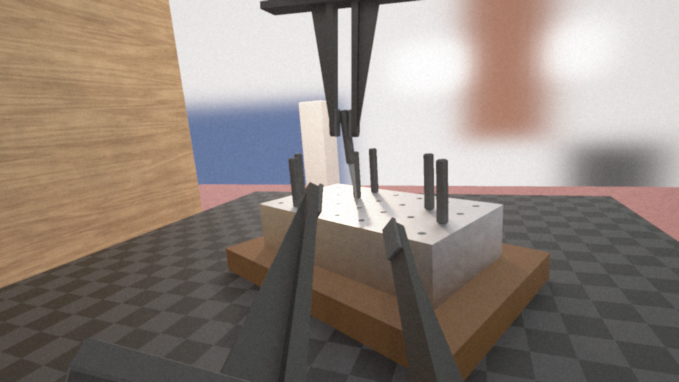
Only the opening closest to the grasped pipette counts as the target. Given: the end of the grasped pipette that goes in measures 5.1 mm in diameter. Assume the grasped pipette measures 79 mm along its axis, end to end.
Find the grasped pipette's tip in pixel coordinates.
(356, 204)

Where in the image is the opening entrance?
(359, 207)

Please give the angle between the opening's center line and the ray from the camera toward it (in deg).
75°

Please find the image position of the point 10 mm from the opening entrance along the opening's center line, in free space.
(358, 196)

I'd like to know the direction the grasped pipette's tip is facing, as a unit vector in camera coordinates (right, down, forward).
[0.14, 0.97, 0.17]

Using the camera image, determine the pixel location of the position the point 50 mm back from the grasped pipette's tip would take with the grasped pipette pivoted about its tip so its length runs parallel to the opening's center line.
(353, 145)

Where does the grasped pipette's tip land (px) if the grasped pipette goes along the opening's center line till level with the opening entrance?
(357, 207)

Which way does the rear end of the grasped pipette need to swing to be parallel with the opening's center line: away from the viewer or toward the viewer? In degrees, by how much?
Toward, 2°

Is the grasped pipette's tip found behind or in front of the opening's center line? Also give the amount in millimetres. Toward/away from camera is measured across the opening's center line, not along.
Unclear from this view: somewhere between 3.0 mm in front and 11.0 mm behind. I'd look again from closer, or from another side.
